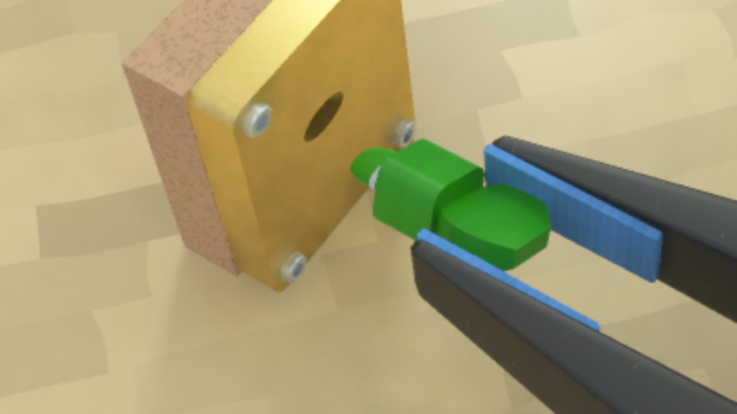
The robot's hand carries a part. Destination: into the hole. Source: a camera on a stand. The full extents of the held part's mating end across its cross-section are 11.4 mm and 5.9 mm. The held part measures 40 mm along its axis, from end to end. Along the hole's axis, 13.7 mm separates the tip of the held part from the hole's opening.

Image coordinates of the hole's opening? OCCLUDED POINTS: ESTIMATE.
[323, 116]
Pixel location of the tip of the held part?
[365, 159]
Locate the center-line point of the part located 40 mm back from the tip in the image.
[531, 248]
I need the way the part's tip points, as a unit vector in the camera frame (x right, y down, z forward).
[-0.79, -0.39, 0.46]
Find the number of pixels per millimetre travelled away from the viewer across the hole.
2.1
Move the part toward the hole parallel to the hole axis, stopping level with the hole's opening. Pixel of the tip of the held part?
[308, 129]
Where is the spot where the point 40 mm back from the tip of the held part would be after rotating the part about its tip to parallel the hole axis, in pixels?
[540, 253]
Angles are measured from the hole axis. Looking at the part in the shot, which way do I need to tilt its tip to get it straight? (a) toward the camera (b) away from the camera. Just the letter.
a
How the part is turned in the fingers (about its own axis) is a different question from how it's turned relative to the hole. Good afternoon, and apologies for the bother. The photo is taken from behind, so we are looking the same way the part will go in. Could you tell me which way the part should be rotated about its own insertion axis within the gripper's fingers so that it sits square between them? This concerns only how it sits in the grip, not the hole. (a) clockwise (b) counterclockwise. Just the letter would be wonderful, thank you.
b
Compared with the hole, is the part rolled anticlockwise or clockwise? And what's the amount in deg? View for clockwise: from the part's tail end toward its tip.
Clockwise, 26 deg
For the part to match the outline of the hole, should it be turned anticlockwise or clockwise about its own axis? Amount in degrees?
Anticlockwise, 26 deg
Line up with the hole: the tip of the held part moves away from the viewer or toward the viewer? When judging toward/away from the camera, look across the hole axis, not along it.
Away
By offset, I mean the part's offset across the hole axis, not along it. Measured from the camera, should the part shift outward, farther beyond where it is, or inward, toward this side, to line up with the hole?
Outward
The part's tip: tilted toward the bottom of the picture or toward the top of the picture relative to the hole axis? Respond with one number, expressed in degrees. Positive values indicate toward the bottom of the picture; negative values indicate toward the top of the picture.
0
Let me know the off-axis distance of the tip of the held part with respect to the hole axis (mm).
5.1 mm
